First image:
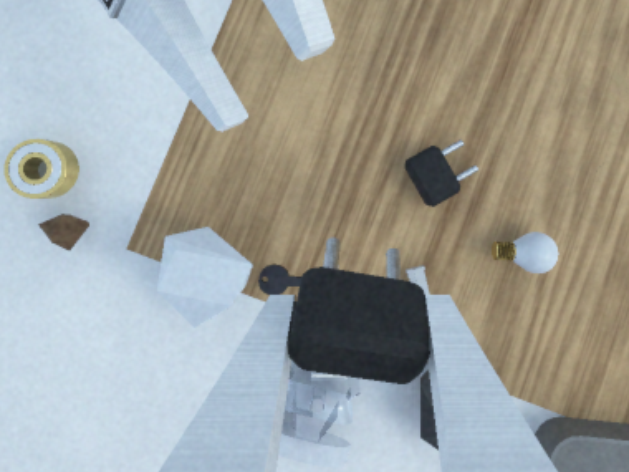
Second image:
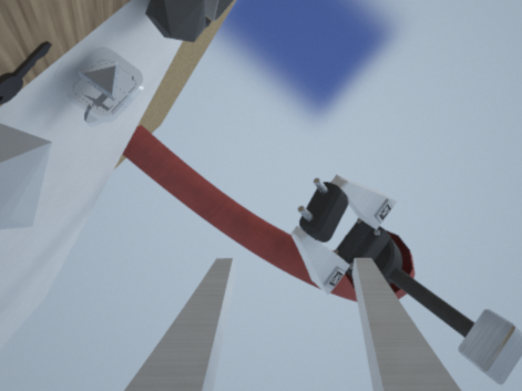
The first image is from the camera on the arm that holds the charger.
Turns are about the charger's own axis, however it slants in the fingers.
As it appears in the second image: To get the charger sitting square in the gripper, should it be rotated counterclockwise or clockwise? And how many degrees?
clockwise, 12°
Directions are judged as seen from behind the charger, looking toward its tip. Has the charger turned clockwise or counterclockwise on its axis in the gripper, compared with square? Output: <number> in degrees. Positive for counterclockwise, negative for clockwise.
-12
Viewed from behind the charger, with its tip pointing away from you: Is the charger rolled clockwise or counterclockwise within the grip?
clockwise
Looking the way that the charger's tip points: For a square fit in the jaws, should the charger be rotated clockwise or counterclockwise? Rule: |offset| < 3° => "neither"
counterclockwise
